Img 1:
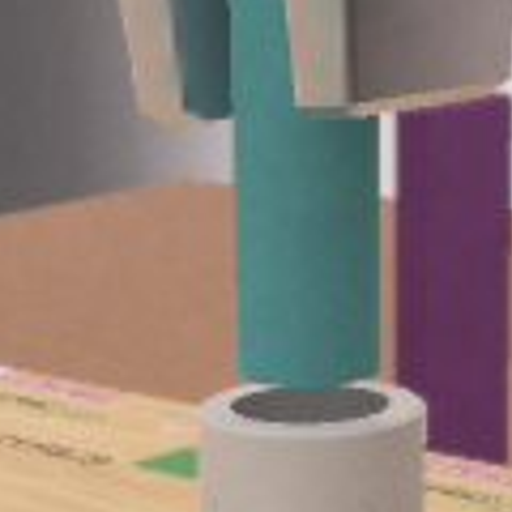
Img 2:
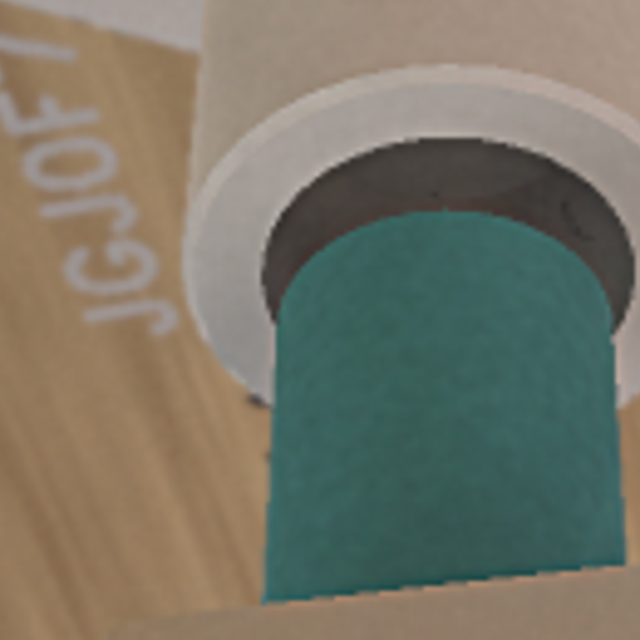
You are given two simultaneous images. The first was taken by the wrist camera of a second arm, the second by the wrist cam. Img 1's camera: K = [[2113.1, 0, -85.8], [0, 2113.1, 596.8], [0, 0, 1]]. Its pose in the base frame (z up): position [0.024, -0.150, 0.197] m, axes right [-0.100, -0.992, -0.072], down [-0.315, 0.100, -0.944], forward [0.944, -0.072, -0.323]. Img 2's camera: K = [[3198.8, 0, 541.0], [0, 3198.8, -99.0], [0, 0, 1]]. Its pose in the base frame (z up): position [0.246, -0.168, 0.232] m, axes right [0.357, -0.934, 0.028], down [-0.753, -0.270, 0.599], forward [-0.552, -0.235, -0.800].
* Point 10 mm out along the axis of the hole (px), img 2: (450, 510)
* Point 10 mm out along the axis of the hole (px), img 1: (308, 274)
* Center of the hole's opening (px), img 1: (310, 403)
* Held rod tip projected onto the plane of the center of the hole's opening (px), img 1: (308, 404)
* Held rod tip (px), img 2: (445, 335)
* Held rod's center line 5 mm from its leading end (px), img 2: (445, 451)
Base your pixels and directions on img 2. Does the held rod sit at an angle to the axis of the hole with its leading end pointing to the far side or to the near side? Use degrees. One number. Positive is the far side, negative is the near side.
0
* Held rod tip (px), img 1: (308, 371)
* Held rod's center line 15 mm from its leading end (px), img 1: (305, 173)
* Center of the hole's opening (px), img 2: (448, 278)
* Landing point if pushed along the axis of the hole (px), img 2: (444, 278)
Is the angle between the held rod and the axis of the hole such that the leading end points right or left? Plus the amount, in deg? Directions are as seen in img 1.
0°
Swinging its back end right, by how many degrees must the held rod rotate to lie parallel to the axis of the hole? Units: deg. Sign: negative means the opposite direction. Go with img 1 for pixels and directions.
0
